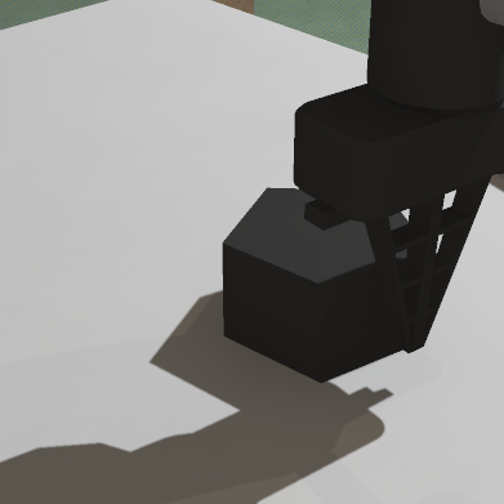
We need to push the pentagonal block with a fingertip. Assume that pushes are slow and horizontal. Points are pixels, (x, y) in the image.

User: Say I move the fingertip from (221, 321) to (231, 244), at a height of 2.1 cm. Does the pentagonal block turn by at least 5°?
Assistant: Yes.
